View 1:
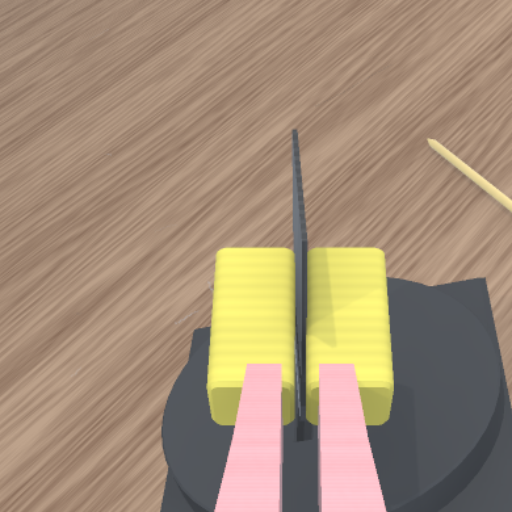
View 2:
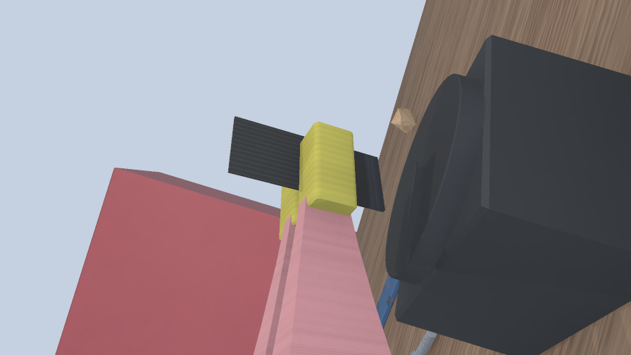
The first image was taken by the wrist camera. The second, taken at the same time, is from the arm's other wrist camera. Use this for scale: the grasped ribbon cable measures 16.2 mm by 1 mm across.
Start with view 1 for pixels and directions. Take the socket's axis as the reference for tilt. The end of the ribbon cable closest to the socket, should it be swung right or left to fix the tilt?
It should be swung right.
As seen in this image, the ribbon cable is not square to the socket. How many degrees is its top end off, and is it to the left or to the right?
10 degrees, to the right
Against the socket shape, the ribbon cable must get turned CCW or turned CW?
CW
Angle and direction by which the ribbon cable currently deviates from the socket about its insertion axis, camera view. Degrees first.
4° counterclockwise
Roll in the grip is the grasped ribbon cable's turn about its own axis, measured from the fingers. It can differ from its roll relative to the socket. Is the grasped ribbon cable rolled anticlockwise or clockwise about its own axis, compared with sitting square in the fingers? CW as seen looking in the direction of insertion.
Anticlockwise
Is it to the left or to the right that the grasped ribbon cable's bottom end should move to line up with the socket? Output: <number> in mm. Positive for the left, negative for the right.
0.5
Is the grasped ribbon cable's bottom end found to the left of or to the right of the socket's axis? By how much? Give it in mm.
Right, 0.5 mm
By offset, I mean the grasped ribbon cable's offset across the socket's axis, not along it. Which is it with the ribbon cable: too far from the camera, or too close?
Too close to the camera, 3.8 mm.
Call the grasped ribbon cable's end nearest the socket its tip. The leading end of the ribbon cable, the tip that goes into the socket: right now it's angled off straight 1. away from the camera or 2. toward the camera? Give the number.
1
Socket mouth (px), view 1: [304, 395]
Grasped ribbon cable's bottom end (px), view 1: [299, 369]
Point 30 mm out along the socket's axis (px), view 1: [245, 234]
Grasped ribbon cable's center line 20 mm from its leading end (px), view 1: [299, 282]
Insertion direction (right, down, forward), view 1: [0.26, 0.74, 0.62]
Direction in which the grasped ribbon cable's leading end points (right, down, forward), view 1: [0.00, 0.58, 0.81]
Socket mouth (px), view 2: [413, 186]
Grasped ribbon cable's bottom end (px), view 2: [380, 183]
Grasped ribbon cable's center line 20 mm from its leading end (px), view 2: [304, 163]
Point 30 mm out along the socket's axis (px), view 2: [298, 151]
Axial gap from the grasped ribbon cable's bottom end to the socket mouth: 8.5 mm
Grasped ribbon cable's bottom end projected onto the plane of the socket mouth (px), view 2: [413, 193]
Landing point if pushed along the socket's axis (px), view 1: [314, 410]
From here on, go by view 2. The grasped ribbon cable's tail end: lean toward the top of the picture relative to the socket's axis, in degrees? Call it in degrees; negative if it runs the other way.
-1
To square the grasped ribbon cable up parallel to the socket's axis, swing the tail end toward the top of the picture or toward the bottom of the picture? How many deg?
Up, 1°
